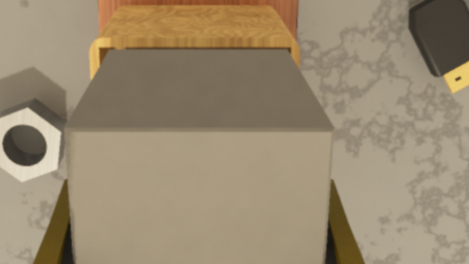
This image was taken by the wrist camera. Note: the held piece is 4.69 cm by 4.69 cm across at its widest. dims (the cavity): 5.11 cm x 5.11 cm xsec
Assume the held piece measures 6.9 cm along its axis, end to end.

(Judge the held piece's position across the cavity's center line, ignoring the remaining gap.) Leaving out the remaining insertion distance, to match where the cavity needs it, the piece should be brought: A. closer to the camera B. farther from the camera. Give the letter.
B
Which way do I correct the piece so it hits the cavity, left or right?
left
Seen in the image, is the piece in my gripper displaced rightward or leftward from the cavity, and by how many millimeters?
Rightward, 0.9 mm
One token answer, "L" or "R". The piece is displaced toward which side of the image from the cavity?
R
